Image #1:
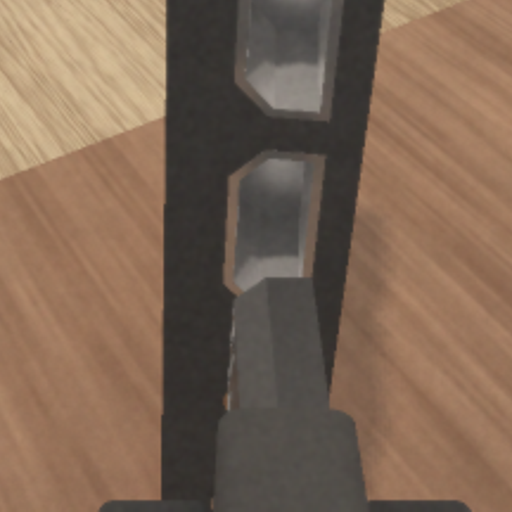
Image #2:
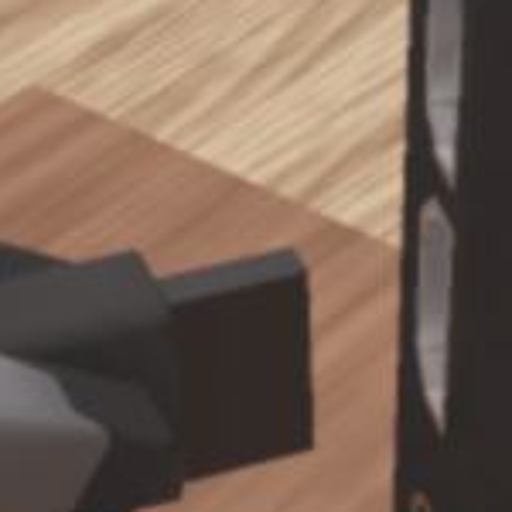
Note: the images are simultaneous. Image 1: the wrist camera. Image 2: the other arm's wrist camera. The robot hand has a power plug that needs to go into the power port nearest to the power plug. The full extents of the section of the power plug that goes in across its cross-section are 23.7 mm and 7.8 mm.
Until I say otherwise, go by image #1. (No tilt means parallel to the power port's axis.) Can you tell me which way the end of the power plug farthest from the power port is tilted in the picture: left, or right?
Right

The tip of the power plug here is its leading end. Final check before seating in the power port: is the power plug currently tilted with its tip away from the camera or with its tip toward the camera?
It is tilted with its tip 2° toward the camera.

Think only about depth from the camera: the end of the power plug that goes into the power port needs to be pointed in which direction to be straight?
Away from the camera

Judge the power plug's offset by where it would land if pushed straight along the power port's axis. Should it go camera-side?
Yes.

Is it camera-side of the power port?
No.
